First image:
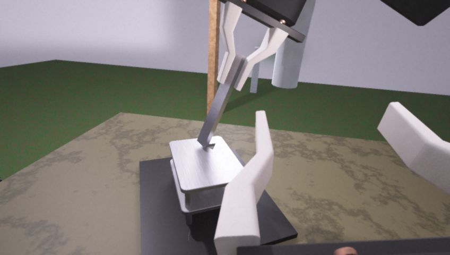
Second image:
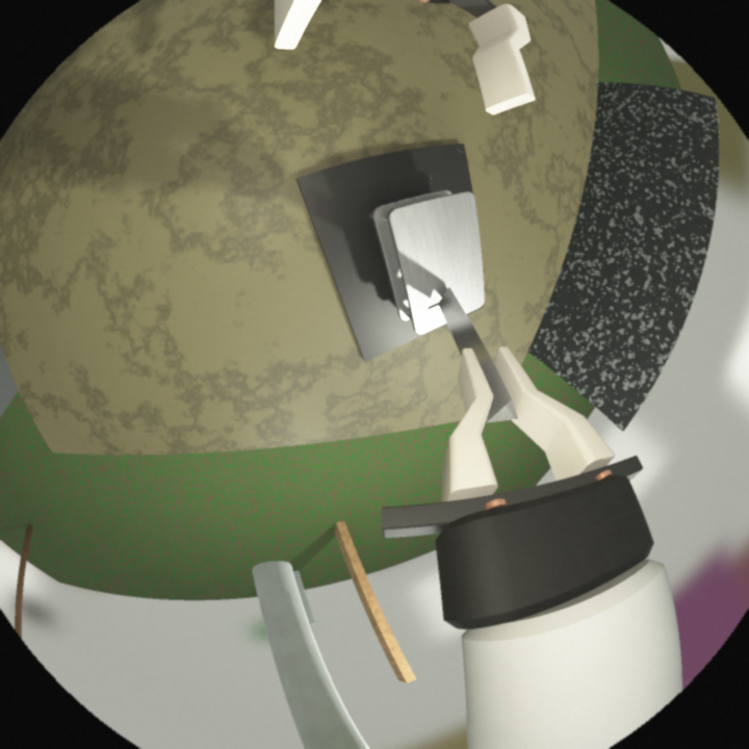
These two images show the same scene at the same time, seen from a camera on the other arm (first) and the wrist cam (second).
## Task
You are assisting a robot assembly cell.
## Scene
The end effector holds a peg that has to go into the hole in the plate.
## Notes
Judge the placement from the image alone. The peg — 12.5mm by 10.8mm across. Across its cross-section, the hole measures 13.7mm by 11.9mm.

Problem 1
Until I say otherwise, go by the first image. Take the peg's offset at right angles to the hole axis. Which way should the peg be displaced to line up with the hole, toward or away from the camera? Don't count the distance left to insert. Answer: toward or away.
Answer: away
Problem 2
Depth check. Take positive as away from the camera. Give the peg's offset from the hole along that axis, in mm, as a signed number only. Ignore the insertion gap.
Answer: -1.7
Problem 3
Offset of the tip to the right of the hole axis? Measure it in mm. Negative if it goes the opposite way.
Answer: -6.8
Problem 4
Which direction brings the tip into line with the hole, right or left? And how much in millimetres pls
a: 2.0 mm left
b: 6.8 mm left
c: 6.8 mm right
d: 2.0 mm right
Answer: c
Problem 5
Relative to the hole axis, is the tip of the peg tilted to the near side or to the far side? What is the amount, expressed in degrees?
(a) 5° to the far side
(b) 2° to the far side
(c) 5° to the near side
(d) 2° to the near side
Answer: c
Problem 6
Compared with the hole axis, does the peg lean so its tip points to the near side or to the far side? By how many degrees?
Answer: near side, 5°
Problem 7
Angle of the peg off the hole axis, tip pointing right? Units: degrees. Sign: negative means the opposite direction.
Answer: -20
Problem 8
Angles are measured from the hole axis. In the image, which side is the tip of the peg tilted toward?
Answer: Left
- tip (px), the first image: [203, 144]
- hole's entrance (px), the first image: [210, 145]
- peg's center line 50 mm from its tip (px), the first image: [224, 94]
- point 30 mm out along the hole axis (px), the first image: [211, 116]
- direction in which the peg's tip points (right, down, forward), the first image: [-0.40, 0.87, 0.28]
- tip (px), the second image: [448, 297]
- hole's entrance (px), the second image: [436, 300]
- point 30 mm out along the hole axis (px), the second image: [468, 322]
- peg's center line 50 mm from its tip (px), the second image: [476, 349]
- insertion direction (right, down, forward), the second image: [-0.37, -0.56, 0.74]
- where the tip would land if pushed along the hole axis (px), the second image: [446, 296]
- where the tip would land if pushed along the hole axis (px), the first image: [203, 146]
